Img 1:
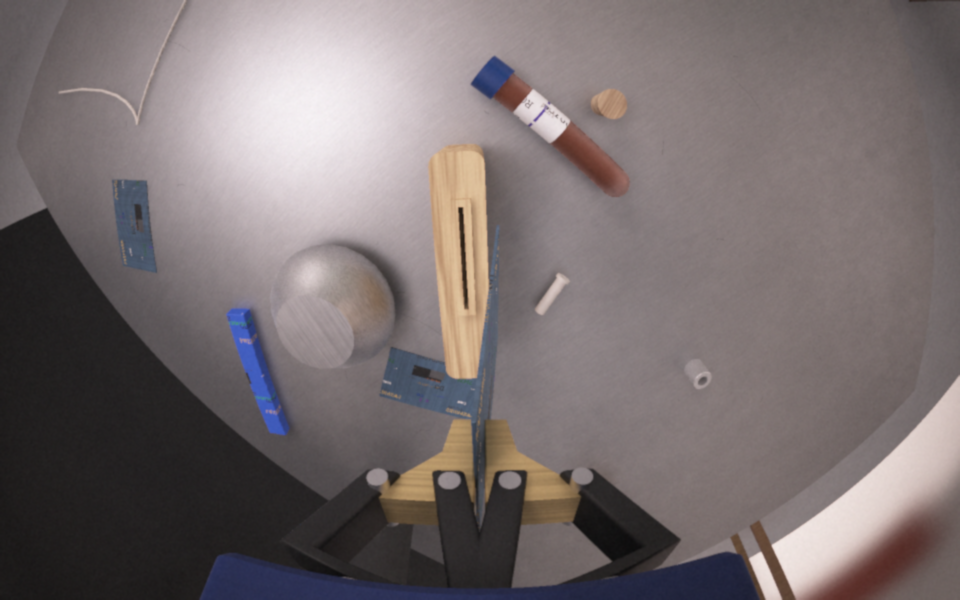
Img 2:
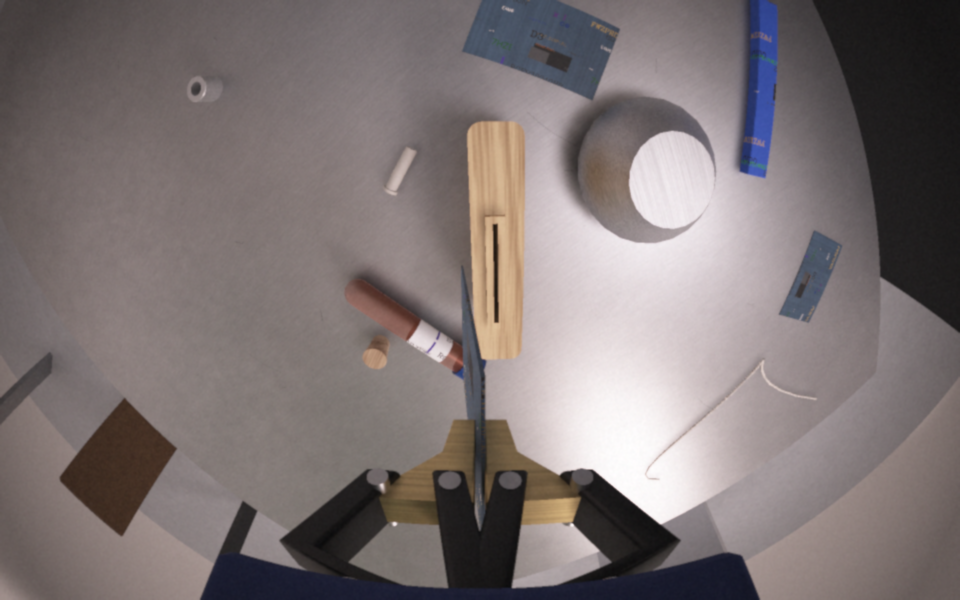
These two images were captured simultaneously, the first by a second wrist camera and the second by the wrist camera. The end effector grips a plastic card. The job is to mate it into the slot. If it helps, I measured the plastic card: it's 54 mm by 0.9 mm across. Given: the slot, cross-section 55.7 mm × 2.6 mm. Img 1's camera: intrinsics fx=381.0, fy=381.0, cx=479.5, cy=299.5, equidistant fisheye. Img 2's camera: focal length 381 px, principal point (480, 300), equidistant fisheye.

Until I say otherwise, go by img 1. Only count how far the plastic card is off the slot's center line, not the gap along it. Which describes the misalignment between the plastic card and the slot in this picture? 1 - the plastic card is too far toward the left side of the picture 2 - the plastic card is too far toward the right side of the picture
2
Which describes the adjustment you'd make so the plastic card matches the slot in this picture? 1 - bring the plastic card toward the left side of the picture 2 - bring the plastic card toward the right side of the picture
1
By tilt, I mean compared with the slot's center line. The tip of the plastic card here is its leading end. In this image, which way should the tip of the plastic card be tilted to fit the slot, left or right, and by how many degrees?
Left, 5 degrees
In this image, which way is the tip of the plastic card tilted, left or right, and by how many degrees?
Right, 5 degrees
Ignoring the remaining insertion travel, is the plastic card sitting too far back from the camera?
No.
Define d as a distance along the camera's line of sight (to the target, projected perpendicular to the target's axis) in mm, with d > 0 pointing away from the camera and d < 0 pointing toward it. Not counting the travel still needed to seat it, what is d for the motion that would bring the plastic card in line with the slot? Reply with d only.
5.4
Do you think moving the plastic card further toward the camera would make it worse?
Yes
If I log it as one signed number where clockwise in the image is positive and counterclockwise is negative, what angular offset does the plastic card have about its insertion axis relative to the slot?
2°
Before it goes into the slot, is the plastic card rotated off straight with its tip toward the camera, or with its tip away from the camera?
It's rotated with its tip toward the camera.
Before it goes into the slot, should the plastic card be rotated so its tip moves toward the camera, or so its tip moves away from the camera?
It should be rotated so its tip moves away from the camera.
